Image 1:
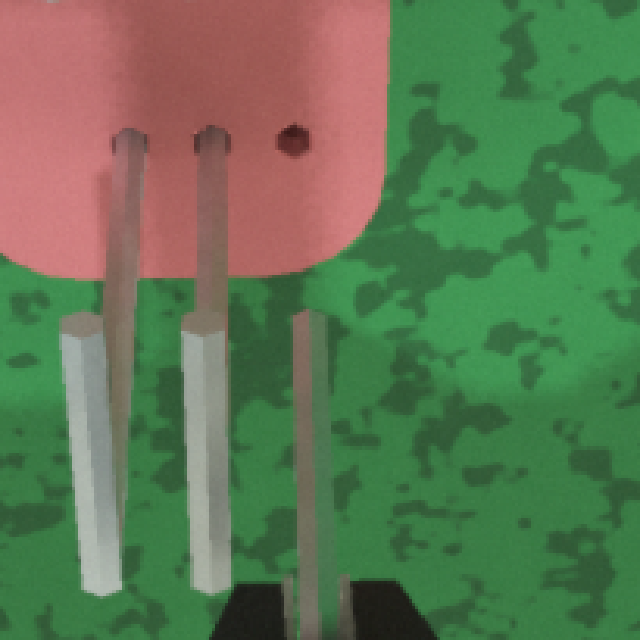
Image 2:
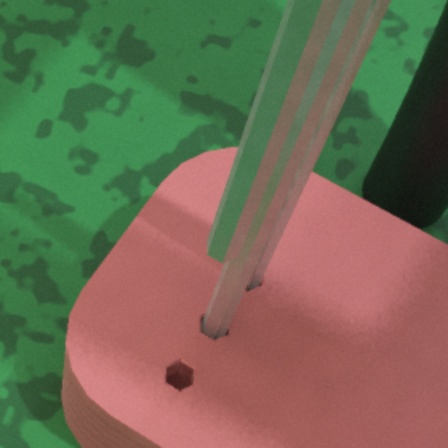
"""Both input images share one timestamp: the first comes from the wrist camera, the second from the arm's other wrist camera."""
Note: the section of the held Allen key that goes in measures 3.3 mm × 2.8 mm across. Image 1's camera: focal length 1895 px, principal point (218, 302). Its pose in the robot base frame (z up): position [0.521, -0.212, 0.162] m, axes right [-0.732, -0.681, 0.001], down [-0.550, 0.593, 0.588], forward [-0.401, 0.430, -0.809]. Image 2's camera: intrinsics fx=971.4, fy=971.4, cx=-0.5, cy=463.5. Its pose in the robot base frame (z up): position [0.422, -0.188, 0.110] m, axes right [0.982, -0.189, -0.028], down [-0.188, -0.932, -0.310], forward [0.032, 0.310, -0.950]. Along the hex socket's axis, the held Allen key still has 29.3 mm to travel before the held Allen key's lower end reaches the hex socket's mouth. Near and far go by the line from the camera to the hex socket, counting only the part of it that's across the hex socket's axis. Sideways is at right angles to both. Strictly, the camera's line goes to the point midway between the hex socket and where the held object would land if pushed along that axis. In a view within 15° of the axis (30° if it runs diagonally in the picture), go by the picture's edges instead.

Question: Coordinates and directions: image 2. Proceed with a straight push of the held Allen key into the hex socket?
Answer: Yes. It's lined up and straight, so guide it straight in.
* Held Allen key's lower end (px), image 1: (309, 322)
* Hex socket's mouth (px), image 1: (294, 142)
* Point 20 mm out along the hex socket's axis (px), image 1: (301, 257)
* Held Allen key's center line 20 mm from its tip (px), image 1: (314, 475)
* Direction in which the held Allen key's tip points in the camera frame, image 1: [0.02, -0.59, 0.81]
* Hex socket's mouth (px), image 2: (180, 375)
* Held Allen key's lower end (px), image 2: (222, 249)
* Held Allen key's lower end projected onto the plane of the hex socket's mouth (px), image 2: (176, 375)
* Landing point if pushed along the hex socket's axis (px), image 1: (297, 145)
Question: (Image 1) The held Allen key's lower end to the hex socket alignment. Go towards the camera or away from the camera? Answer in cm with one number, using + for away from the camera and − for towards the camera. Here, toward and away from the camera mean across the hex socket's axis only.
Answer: 0.0
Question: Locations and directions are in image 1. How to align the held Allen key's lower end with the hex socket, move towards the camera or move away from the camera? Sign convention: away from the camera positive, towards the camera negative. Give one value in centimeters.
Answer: 0.0
